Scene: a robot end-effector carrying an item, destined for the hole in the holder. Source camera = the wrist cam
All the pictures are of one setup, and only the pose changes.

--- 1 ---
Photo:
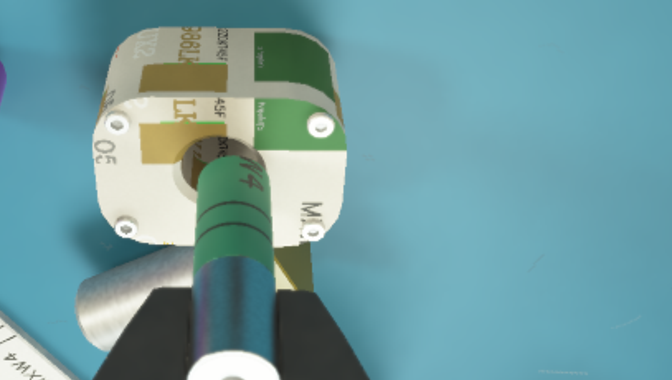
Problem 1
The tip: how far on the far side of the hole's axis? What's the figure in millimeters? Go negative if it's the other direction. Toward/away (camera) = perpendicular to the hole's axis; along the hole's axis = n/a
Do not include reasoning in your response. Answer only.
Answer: 0.9
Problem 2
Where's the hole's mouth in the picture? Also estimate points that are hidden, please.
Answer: x=219, y=173
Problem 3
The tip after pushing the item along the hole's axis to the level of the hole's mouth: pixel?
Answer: x=234, y=177

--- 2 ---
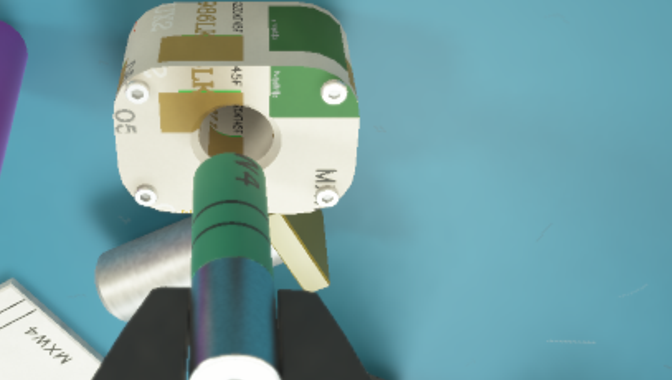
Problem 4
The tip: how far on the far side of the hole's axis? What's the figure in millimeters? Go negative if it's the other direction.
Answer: 1.8
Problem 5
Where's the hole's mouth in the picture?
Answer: x=235, y=140
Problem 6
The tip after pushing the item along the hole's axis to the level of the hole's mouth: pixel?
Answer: x=230, y=147
